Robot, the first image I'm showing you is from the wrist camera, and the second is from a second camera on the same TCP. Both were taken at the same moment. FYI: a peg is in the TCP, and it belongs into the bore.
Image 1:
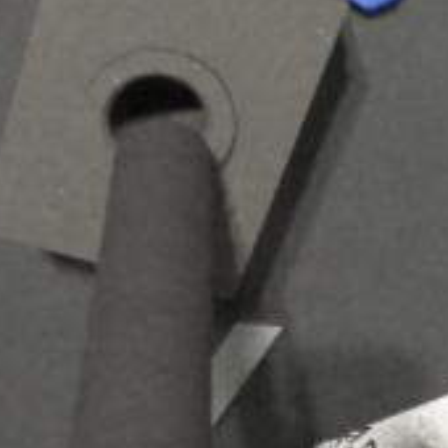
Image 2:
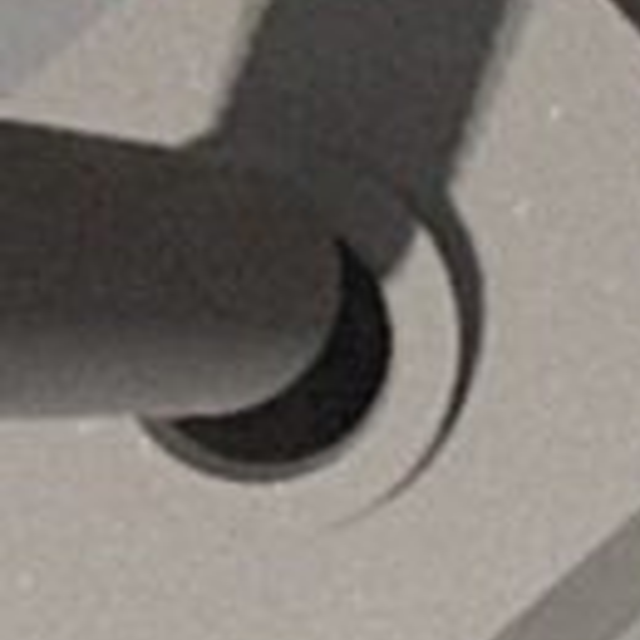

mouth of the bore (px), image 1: (156, 124)
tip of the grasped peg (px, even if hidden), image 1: (163, 157)
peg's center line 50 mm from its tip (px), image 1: (151, 304)
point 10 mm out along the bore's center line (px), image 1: (154, 144)
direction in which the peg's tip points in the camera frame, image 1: [0.00, -0.46, 0.89]
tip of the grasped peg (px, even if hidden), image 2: (220, 284)
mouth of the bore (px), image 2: (256, 340)
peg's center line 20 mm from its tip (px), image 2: (65, 274)
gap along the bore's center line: 7 mm
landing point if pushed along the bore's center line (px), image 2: (268, 282)
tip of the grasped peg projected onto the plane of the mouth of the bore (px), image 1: (165, 143)
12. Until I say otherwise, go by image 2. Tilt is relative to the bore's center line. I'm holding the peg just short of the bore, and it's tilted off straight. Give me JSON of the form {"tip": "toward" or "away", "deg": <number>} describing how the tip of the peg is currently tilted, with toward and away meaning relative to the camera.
{"tip": "away", "deg": 2}
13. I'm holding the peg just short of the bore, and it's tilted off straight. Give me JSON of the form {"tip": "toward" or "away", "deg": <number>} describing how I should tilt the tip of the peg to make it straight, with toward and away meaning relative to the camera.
{"tip": "toward", "deg": 2}
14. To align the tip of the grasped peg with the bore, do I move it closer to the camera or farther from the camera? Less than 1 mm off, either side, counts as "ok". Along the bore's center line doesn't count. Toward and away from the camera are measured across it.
farther
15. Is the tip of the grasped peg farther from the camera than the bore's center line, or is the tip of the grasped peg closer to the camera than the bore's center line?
closer
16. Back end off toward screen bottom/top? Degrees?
Toward screen top, 4°
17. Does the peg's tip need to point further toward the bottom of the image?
No
